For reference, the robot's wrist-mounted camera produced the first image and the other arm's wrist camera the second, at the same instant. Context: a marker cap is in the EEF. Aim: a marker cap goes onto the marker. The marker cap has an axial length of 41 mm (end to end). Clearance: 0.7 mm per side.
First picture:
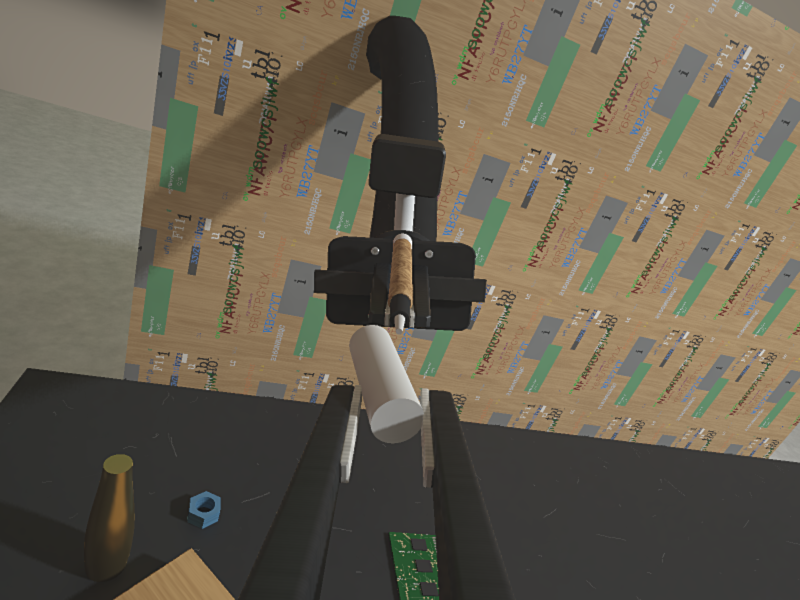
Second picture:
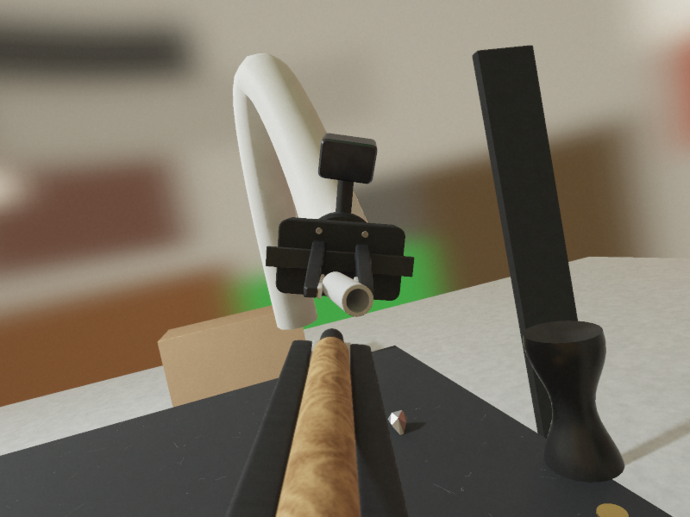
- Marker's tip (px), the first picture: (399, 331)
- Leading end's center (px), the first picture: (370, 343)
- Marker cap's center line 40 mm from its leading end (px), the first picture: (396, 418)
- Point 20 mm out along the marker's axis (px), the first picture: (398, 358)
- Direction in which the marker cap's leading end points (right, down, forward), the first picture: [-0.23, -0.40, 0.89]
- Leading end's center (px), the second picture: (357, 300)
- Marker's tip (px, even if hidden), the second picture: (332, 332)
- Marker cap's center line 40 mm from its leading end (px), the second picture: (335, 285)
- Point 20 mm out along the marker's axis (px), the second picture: (333, 320)
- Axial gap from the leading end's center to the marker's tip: 24.6 mm
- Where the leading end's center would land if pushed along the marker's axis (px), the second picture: (360, 312)
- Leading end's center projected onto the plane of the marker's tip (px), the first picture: (374, 311)
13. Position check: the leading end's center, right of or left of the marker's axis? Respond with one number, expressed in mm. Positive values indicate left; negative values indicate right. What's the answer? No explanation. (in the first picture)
+10.0
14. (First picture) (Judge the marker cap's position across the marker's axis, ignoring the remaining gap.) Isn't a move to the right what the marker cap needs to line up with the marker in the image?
Yes
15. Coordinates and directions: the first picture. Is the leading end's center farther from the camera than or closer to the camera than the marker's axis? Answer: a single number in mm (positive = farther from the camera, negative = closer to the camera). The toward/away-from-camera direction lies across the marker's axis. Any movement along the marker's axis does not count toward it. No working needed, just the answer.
-7.7
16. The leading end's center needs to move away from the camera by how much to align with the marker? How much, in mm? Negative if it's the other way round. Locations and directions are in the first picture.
+7.7
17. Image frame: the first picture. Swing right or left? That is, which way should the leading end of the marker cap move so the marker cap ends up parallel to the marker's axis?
Right
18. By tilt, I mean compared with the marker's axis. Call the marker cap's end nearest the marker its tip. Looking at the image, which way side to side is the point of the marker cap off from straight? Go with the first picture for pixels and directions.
Left
